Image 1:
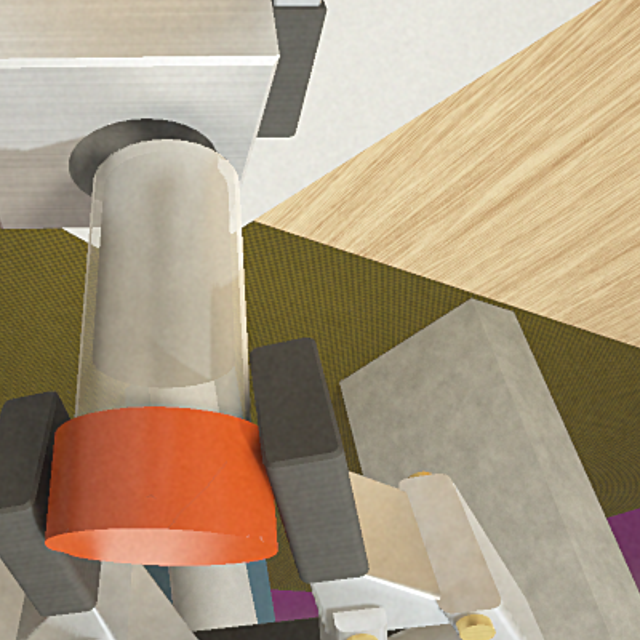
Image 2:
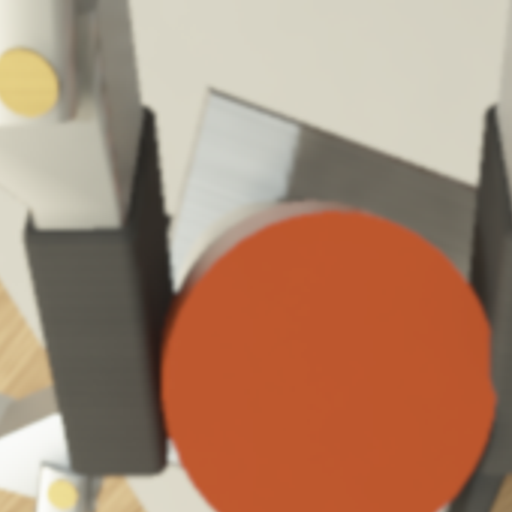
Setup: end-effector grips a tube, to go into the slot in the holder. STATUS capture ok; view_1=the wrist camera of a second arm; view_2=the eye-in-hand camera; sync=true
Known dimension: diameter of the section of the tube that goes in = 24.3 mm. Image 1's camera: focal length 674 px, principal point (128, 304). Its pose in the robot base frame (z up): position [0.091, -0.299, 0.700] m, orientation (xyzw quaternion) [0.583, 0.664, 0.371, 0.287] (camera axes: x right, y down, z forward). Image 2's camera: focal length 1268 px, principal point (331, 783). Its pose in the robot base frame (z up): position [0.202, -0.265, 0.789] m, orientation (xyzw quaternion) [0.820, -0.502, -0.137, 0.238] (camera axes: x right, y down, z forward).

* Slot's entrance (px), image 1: (143, 167)
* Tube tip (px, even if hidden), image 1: (165, 184)
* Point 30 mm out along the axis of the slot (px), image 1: (149, 330)
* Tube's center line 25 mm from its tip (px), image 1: (163, 317)
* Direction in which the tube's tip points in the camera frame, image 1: [0.04, -0.88, 0.47]
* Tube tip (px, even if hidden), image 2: (272, 305)
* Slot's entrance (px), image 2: (298, 306)
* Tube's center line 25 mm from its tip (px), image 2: (292, 335)
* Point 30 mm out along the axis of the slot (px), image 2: (319, 316)
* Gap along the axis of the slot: 4.2 mm
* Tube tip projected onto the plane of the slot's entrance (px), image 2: (270, 304)
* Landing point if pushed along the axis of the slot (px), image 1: (164, 164)
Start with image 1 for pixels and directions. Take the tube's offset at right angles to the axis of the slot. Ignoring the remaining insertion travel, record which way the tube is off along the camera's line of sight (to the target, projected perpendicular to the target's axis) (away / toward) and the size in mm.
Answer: Toward, 0.6 mm
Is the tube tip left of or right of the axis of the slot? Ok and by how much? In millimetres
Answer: 3.7 mm right
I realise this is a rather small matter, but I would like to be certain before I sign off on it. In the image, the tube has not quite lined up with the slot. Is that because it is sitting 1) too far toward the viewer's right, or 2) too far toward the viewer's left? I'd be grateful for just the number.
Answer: 1
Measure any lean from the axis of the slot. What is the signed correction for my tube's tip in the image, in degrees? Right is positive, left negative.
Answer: -3.2°
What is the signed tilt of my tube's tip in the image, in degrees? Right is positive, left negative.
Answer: 3.2°
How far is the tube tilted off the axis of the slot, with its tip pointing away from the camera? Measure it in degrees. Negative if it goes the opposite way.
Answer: 4.6
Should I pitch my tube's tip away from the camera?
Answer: No.
